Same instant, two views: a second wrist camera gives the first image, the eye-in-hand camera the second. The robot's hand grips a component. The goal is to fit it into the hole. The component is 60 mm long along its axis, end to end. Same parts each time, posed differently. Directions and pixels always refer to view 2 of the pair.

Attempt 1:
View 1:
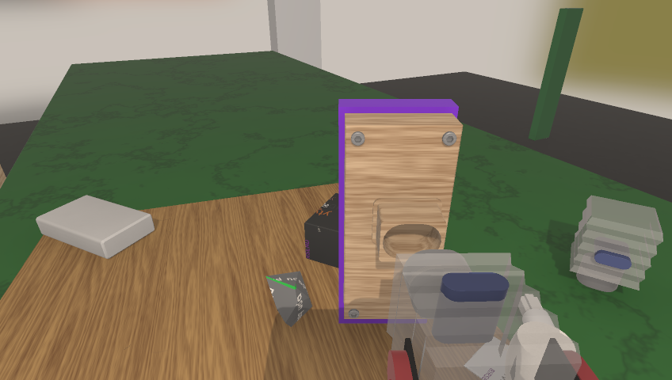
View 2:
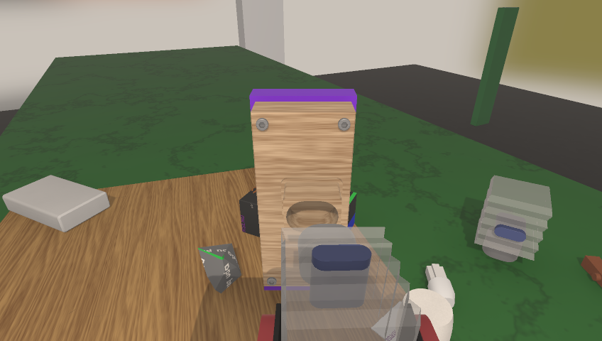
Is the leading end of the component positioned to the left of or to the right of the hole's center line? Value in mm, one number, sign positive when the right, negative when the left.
5.9
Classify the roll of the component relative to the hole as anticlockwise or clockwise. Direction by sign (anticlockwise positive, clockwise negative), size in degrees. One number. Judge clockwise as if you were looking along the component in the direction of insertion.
-1.9
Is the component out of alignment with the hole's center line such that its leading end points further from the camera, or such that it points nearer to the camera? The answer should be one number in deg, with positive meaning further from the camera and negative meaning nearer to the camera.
-0.3
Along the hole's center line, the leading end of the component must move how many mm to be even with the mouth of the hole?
17.9 mm

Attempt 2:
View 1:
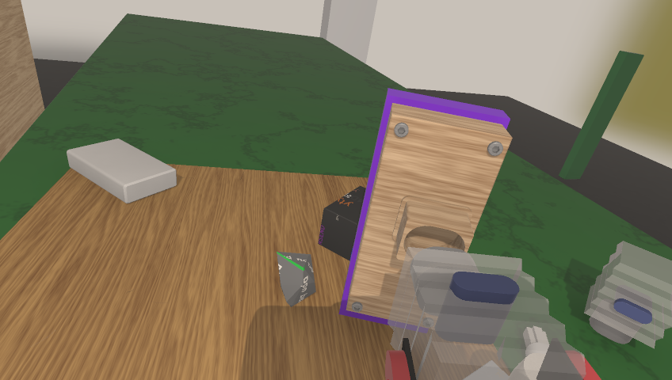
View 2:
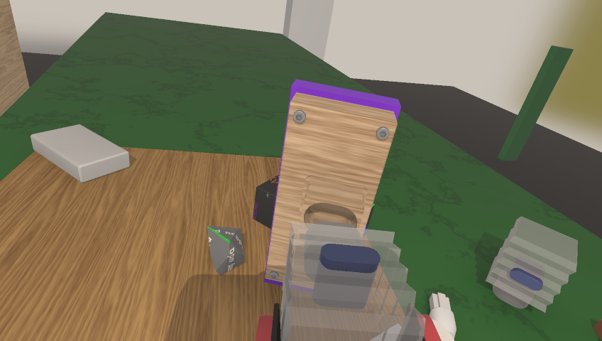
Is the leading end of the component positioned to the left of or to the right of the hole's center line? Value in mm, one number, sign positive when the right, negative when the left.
1.9
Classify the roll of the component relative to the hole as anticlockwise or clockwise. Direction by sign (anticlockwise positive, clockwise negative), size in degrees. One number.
1.9
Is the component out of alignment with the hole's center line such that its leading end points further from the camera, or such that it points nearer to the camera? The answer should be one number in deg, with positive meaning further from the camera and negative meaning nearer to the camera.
-1.4
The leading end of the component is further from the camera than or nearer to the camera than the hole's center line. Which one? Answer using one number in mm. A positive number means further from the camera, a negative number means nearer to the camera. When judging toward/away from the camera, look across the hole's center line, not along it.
0.3
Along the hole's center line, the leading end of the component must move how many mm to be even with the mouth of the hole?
12.4 mm

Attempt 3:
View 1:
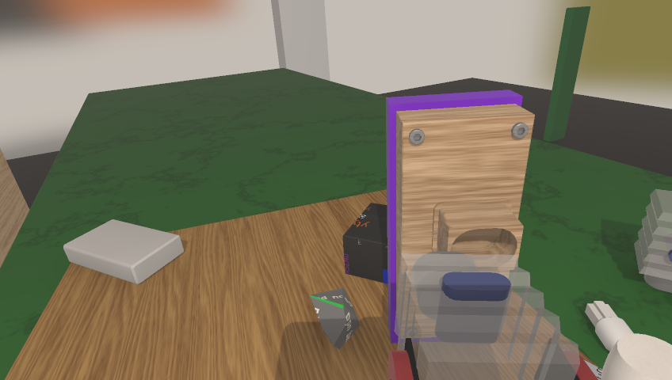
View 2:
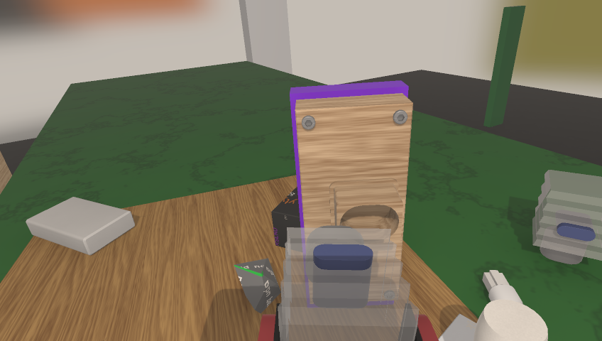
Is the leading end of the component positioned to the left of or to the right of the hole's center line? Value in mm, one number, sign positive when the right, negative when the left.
-16.8
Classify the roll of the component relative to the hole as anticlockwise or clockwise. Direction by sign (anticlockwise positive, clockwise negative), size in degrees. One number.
-3.7
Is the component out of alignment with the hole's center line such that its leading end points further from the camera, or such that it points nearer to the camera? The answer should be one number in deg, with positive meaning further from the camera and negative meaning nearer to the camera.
-0.4
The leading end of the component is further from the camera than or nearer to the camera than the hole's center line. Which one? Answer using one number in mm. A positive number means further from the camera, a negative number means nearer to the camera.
6.2
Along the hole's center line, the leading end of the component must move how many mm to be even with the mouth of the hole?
0.4 mm
